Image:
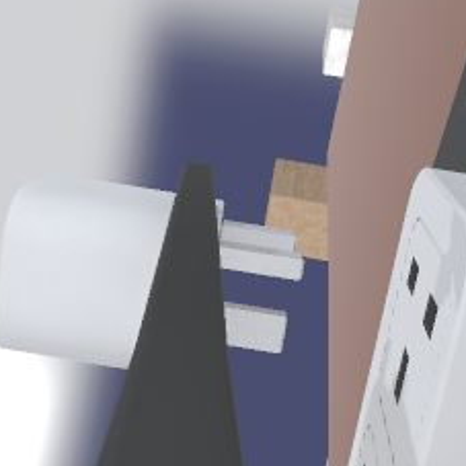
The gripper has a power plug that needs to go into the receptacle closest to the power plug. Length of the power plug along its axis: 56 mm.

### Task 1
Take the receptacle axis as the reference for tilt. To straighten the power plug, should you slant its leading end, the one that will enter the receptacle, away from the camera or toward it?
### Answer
toward
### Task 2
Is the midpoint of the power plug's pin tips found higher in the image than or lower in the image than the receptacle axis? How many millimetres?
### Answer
higher, 4 mm
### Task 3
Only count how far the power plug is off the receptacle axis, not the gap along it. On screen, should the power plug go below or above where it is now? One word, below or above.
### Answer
below
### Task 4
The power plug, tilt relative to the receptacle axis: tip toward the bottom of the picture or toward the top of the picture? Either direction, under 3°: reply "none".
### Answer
none
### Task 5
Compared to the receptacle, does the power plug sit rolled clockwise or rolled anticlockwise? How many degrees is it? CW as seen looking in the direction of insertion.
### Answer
anticlockwise, 4.7°
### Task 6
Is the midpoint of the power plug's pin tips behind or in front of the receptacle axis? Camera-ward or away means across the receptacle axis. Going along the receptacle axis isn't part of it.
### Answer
behind
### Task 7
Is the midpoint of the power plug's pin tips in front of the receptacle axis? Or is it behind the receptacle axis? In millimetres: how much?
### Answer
behind, 11 mm
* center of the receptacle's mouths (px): (409, 340)
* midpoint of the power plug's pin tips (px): (290, 298)
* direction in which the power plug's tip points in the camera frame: [0.99, 0.16, -0.02]
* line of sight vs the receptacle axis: 78.5°
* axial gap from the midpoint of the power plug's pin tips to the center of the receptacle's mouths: 23 mm
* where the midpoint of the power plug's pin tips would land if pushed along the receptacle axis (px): (402, 318)
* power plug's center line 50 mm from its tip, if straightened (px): (55, 256)
